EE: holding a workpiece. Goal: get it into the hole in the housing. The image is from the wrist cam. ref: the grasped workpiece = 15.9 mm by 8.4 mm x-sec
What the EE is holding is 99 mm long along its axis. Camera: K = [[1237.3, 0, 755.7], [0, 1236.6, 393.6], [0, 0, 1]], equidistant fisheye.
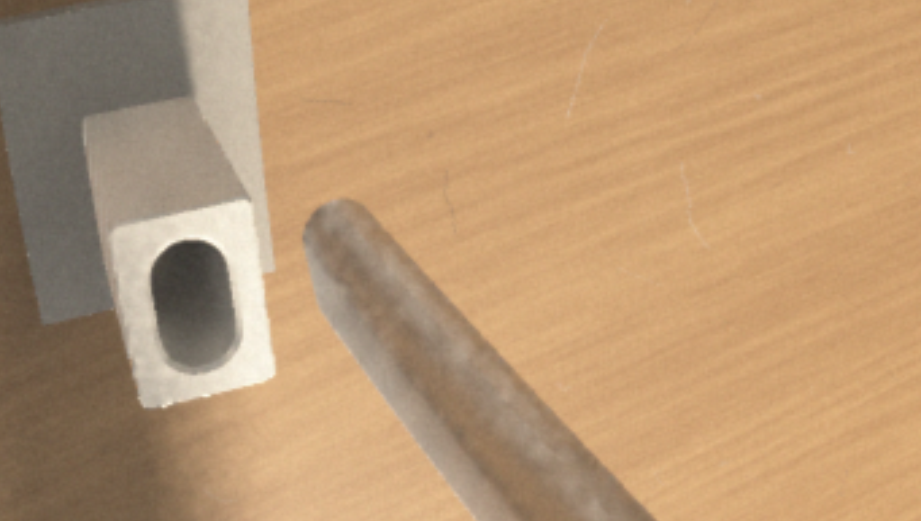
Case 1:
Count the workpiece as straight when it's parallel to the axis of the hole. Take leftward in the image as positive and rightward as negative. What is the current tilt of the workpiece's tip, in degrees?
2.7°

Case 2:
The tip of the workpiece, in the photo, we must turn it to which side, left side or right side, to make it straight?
right

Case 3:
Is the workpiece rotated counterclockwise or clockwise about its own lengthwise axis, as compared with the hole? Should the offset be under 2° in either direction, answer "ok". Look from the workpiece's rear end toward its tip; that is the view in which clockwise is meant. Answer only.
counterclockwise

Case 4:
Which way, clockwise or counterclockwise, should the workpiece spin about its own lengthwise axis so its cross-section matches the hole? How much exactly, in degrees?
clockwise, 7.0°

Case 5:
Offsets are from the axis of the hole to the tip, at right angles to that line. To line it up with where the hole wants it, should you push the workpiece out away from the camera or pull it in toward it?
Push out

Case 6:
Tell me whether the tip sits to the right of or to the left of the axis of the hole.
right

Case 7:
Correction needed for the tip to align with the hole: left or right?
left

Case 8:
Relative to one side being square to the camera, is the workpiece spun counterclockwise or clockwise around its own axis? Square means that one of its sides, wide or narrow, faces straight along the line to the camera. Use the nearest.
clockwise

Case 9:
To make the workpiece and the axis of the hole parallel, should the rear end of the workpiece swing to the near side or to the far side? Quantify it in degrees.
near side, 4.2°

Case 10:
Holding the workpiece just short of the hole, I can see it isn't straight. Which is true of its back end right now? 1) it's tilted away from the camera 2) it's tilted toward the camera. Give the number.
1

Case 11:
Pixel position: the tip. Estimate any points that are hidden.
[344, 262]

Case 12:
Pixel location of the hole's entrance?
[194, 306]

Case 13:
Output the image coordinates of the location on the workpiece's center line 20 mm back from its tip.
[412, 346]

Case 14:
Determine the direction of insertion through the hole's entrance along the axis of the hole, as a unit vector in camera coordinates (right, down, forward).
[-0.54, -0.47, 0.70]

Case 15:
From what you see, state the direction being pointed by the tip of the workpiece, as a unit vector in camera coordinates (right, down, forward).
[-0.59, -0.50, 0.64]

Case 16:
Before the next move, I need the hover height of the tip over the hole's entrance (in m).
0.0169 m

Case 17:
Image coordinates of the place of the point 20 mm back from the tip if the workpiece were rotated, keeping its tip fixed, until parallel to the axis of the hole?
[399, 340]

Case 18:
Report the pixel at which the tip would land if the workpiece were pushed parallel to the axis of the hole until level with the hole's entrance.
[308, 209]
